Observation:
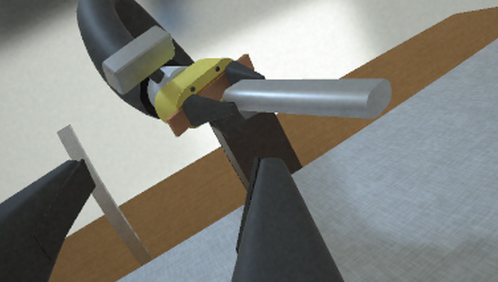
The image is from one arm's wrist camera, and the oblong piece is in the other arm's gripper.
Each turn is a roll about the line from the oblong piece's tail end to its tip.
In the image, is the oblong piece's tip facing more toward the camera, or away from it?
toward
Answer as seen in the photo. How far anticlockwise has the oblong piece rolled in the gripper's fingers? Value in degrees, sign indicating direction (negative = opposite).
-9
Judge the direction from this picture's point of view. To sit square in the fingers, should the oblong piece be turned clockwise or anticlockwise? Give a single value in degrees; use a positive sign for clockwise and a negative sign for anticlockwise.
-9
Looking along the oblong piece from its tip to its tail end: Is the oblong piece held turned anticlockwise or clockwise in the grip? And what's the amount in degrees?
clockwise, 9 degrees
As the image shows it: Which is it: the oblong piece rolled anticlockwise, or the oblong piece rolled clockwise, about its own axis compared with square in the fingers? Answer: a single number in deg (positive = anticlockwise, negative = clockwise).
-9
